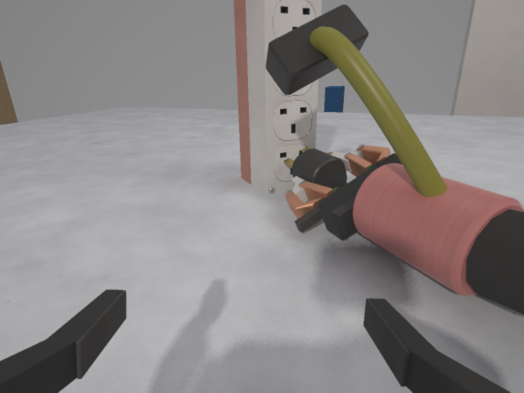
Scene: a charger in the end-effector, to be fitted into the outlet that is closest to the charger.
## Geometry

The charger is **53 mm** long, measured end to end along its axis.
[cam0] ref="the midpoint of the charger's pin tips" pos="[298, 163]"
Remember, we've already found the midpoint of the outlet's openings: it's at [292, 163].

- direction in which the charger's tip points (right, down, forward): [-0.45, -0.37, 0.81]
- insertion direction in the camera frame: [-0.43, -0.32, 0.84]

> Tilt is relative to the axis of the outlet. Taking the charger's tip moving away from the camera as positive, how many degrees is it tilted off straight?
-3°

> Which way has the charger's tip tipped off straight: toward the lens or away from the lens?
Toward the lens, by 3°.

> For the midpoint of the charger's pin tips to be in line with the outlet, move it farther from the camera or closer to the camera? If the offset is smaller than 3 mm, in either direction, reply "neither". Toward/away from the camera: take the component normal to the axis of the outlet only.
closer

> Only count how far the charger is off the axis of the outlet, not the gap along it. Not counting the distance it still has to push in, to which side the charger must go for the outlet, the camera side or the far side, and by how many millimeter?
To the camera side, 3.9 mm.
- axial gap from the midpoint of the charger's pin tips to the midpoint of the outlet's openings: 3.1 mm

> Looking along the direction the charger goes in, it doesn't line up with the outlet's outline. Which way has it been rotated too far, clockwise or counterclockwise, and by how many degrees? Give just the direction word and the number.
counterclockwise 23

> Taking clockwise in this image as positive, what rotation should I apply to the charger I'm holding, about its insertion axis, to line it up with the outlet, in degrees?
+23°

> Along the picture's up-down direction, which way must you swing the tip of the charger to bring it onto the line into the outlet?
Downward
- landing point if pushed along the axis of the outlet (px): [296, 162]
